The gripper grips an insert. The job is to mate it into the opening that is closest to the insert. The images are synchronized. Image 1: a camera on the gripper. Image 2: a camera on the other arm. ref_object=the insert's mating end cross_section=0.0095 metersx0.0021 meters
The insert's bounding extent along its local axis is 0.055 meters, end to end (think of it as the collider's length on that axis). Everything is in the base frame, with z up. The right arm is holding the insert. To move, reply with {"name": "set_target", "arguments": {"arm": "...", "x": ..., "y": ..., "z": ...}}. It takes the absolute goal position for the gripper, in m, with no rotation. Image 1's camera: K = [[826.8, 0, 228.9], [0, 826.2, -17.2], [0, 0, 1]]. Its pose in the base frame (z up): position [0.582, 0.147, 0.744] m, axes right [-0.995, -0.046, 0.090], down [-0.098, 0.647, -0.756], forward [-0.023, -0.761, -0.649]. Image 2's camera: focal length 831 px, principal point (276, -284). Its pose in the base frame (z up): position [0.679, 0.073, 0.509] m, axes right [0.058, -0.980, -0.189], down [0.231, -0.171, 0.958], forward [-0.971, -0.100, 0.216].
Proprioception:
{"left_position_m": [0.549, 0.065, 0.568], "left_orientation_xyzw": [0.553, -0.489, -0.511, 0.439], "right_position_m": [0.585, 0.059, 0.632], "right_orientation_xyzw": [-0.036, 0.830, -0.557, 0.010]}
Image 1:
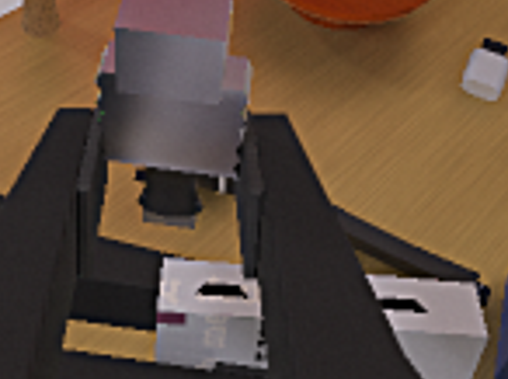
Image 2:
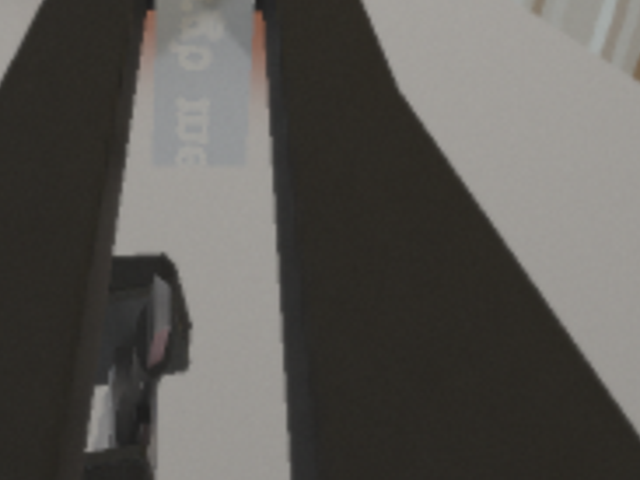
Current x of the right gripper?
0.585 m
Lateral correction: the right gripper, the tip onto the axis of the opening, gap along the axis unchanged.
{"name": "set_target", "arguments": {"arm": "right", "x": 0.574, "y": 0.055, "z": 0.632}}
